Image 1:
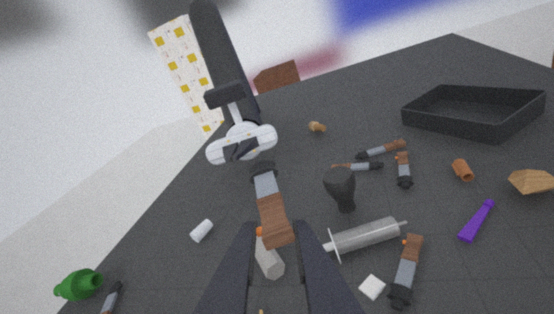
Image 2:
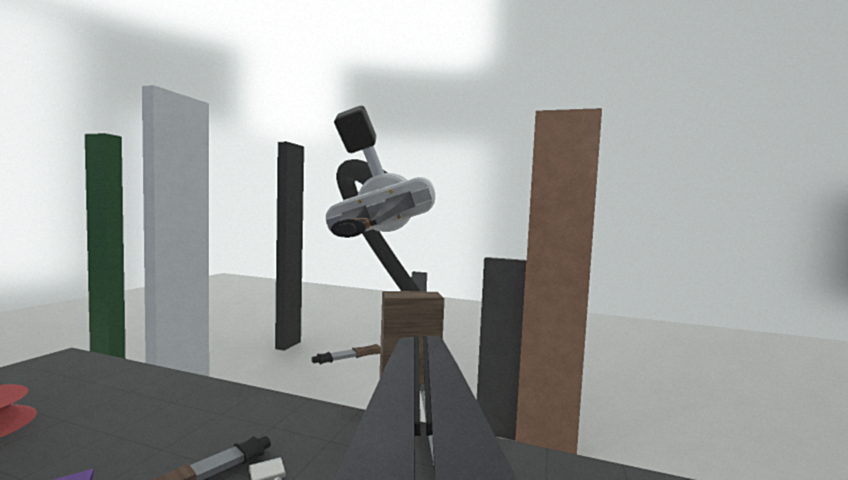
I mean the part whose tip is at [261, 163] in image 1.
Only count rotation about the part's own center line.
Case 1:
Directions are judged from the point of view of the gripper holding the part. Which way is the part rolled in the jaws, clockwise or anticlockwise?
anticlockwise
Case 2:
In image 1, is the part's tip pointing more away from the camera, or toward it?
away
